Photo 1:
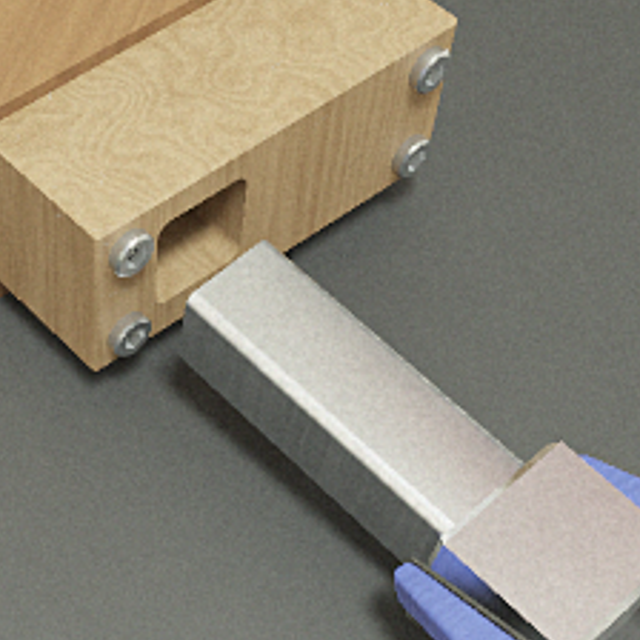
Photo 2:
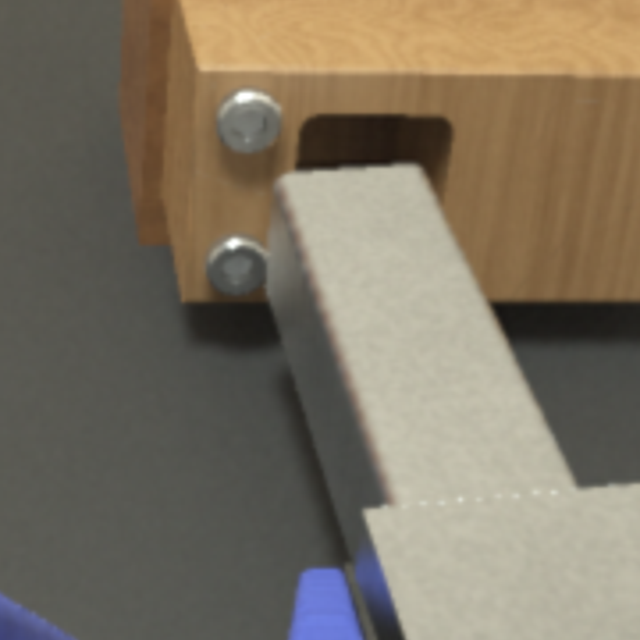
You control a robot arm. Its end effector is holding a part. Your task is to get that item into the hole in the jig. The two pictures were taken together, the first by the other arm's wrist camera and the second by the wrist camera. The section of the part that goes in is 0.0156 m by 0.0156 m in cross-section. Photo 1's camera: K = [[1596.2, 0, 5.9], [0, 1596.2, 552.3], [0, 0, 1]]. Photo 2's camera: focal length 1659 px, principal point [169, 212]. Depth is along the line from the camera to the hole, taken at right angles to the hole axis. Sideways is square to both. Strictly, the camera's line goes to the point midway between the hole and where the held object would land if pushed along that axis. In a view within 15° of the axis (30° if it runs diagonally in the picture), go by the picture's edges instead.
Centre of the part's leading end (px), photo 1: [222, 299]
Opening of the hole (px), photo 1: [200, 241]
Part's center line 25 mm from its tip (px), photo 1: [351, 415]
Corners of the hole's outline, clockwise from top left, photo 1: [158, 228], [248, 173], [239, 254], [155, 307]
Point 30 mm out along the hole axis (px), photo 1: [347, 367]
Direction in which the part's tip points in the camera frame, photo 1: [-0.65, -0.68, 0.33]
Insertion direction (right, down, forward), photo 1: [-0.60, -0.65, 0.46]
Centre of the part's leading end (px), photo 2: [344, 233]
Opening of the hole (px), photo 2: [370, 185]
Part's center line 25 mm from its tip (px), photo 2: [410, 398]
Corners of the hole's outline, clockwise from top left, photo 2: [300, 113], [456, 115], [436, 252], [287, 252]
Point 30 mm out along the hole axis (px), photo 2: [435, 337]
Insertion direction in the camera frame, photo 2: [-0.09, -0.47, 0.88]
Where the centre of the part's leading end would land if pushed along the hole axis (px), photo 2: [327, 188]
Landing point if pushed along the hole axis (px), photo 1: [176, 259]
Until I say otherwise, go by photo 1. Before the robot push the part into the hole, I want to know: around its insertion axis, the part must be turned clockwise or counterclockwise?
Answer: Clockwise
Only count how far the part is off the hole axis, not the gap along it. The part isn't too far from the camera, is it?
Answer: No, it isn't.
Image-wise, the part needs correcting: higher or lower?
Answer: Higher
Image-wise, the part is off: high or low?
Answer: Low
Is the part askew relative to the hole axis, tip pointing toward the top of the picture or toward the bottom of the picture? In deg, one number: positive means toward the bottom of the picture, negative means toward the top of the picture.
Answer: -1
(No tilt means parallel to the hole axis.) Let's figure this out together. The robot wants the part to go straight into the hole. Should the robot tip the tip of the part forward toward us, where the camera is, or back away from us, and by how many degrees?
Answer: Back away from us, 8 degrees.
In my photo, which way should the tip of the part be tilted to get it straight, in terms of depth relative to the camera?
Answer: Away from the camera
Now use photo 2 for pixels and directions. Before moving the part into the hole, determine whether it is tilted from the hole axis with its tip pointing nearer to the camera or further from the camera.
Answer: Nearer
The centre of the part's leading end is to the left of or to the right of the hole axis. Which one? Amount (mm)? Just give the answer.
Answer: 4.3 mm left
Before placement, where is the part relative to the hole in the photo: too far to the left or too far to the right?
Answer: It's too far to the left.
